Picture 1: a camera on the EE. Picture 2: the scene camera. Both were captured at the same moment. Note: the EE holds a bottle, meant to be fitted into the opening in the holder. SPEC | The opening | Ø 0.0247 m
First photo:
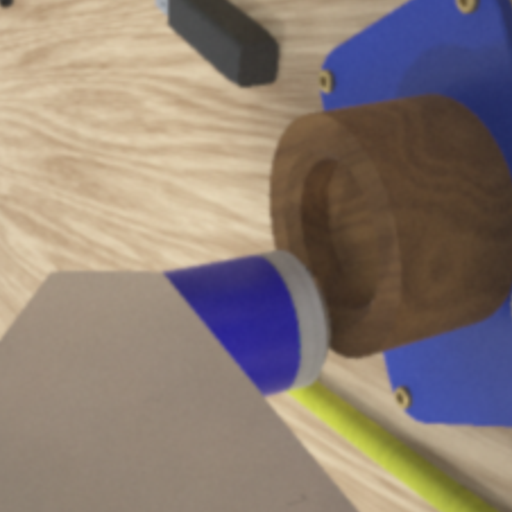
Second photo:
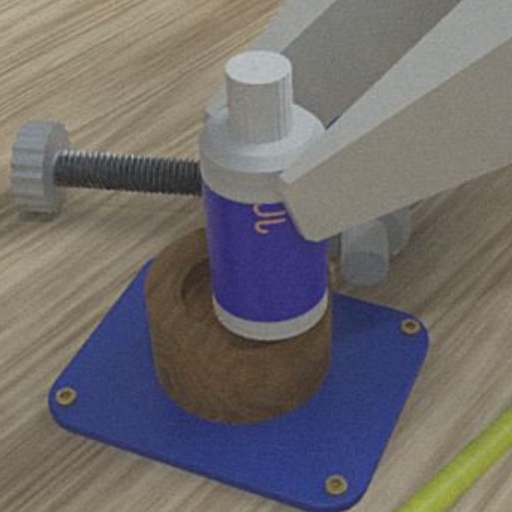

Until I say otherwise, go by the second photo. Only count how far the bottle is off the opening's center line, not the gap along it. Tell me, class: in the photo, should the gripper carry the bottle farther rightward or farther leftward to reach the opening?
It should carry it farther leftward.
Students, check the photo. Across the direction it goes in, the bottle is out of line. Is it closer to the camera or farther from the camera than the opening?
Closer
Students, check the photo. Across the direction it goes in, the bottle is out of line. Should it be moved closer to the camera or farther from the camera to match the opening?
Farther
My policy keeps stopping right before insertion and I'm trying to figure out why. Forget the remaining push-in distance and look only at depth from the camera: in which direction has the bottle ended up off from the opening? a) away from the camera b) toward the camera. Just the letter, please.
b
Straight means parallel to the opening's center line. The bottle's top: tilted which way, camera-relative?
Away from the camera.
